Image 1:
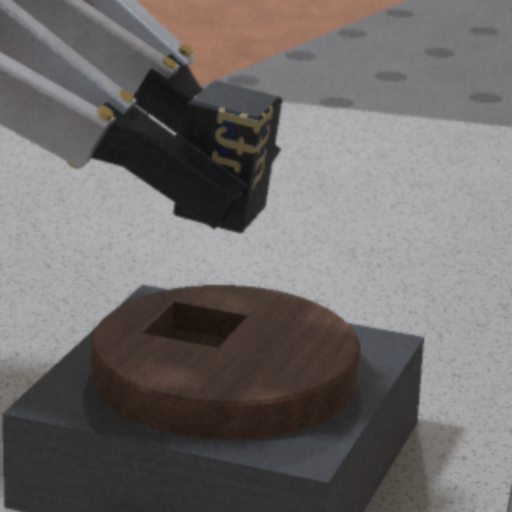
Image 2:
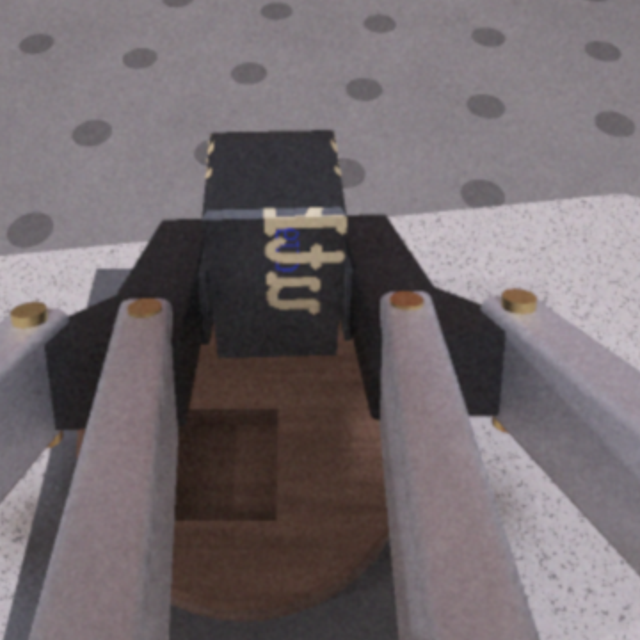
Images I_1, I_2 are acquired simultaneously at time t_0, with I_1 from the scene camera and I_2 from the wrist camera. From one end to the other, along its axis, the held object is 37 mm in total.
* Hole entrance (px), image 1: (195, 324)
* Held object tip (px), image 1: (219, 213)
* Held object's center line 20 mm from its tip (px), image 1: (228, 151)
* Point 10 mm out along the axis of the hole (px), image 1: (196, 295)
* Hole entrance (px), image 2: (222, 461)
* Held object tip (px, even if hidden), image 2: (276, 312)
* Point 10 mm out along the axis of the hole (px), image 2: (219, 444)
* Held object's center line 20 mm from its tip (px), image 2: (274, 241)
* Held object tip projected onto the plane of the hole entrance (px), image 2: (279, 411)
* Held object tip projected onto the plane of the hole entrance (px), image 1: (215, 348)
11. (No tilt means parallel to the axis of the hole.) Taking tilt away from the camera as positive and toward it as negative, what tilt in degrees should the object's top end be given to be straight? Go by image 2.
-6°
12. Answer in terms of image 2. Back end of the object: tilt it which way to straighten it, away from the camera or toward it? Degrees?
Toward the camera, 6°
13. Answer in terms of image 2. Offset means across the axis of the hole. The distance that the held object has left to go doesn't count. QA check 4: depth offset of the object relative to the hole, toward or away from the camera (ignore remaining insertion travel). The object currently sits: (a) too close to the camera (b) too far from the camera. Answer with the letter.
b
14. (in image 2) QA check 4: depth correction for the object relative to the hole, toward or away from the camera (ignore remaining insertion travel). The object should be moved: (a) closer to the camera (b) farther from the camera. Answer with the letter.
a
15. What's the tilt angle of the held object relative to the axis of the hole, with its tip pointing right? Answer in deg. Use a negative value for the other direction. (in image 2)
-1
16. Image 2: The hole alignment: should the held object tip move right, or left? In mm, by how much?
15 mm left
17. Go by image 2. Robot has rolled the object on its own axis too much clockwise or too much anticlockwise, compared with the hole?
anticlockwise
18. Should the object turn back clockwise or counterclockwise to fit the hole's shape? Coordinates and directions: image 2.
clockwise
